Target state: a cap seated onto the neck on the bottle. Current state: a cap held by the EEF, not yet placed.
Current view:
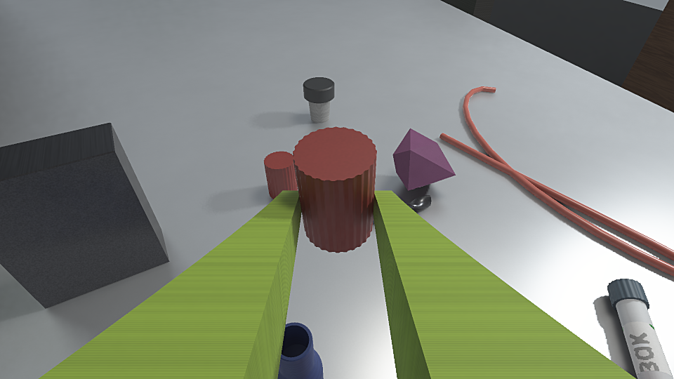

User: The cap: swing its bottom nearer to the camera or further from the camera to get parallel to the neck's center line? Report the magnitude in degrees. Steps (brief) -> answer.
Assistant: If it were straight, the cap would be seen about 43° from end-on
It's seen about 39° from end-on
Its top leans 43 - 39 = 4° nearer to the camera, so its bottom points further from the camera
Final answer: Nearer, 4°

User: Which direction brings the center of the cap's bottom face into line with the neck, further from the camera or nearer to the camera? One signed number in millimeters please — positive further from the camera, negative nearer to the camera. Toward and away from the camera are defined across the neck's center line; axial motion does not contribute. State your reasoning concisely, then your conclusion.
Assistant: Bottom at [338, 224], neck at [292, 340]
Gap along the axis ≈ 45.6 mm
Pushed straight on, it lands at [338, 304]
Its miss has a component of 31.3 px further from the camera
Scale that way ≈ 2.48 px/mm
Offset = 31.3 / 2.48 = 12.6 mm
Final answer: -12.6

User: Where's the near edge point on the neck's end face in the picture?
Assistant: [293, 361]

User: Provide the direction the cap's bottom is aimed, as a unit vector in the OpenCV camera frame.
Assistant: [0.04, 0.71, 0.71]

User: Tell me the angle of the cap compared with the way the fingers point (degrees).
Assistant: 70°

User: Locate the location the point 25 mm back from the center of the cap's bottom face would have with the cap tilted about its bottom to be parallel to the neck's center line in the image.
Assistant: [338, 158]

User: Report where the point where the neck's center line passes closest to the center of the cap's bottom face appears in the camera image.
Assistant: [279, 262]
